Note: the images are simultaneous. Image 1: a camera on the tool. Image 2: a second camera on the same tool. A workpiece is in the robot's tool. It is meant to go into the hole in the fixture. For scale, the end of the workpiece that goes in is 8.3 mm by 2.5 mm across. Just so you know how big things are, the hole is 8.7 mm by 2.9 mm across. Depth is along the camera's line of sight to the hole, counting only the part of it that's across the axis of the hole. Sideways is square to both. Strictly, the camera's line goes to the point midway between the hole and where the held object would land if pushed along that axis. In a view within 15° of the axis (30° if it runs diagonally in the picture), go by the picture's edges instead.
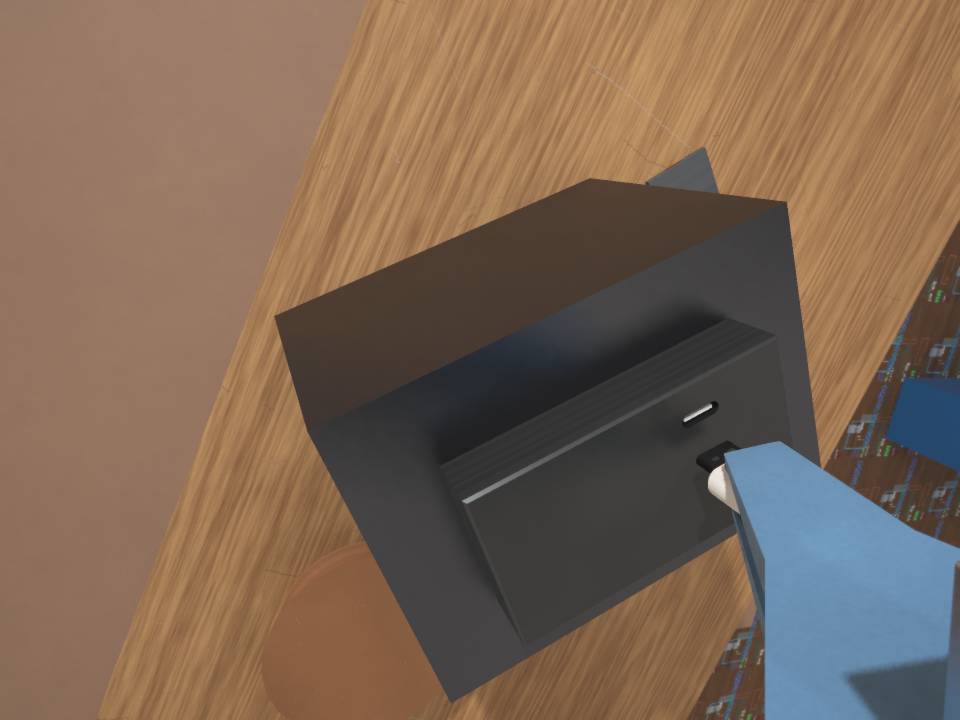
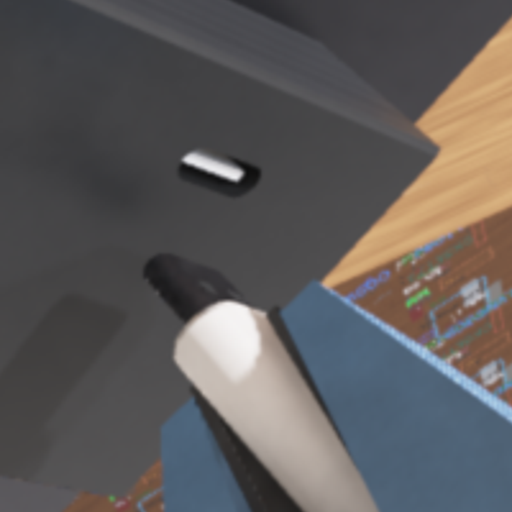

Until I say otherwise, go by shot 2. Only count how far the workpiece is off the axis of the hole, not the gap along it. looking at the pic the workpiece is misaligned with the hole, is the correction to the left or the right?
to the right
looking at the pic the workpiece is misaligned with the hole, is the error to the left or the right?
to the left
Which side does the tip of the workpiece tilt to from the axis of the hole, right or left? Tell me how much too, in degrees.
0.0°
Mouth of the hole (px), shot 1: (700, 414)
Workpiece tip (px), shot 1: (712, 452)
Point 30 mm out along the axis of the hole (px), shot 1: (825, 487)
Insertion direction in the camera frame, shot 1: [-0.35, -0.30, 0.89]
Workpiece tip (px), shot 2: (180, 273)
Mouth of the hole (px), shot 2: (220, 173)
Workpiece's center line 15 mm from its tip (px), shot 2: (324, 431)
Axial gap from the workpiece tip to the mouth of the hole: 3.8 mm
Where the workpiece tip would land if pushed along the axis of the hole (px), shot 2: (148, 237)
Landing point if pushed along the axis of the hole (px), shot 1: (700, 444)
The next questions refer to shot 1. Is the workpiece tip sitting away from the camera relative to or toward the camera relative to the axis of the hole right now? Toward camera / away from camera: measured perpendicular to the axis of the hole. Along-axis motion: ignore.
Away
